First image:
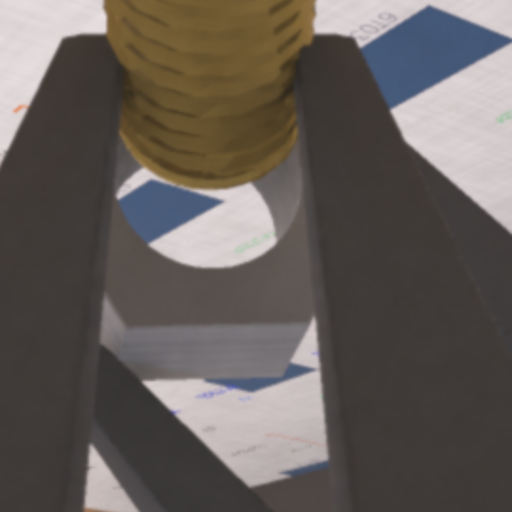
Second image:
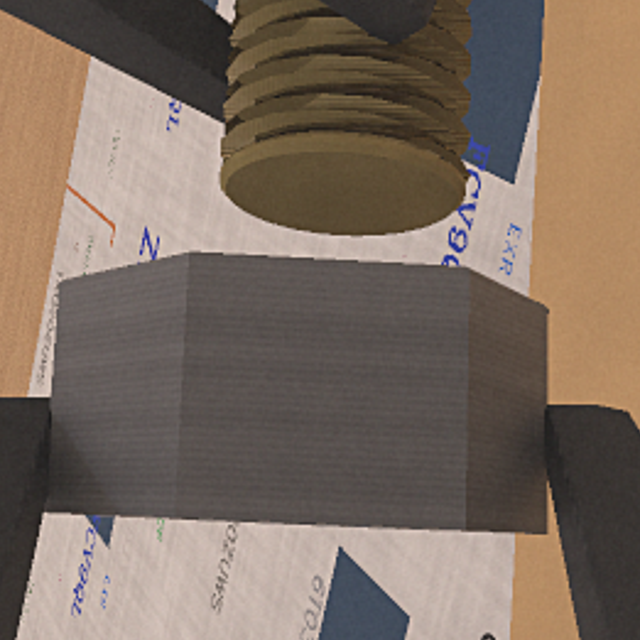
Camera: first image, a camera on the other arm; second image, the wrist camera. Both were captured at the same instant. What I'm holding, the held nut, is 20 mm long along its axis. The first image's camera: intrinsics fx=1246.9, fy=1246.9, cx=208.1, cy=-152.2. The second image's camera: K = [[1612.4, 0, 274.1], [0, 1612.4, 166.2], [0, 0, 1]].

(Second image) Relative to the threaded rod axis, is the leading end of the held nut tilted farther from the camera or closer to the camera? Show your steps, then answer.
If it were straight, the held nut would be seen about 73° from end-on
It's seen about 82° from end-on
Its back end leans 82 - 73 = 9° farther from the camera, so its leading end points closer to the camera
Final answer: Closer
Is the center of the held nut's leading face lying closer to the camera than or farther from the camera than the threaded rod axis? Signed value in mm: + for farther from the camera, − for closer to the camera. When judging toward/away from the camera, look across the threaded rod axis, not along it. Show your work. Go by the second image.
The second image: leading end at (306, 292), threaded rod at (341, 196)
The first image: leading end at (208, 174), threaded rod at (209, 110)
Let g be the gap along the axis, d the offset away from the second image's camera, and s the offset to the right in the second image
s ≈ -2.7 mm
In the second image it looks 8.8 mm out along the axis: 0.93 g + 0.36 d = 8.8
In the first image it looks -0.2 mm across the axis (right is positive): -0.85 d + 0.52 s = -0.2
Solving: g = 10.0 mm, d = -1.4 mm
Final answer: -1.4
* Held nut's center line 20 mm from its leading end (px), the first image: (190, 235)
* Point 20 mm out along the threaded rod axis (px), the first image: (209, 193)
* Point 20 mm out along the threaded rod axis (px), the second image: (329, 406)
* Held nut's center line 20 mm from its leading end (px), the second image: (297, 519)
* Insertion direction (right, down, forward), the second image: [0.07, -0.93, 0.37]
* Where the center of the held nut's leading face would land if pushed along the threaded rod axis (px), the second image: (313, 189)
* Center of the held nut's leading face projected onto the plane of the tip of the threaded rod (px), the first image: (208, 130)
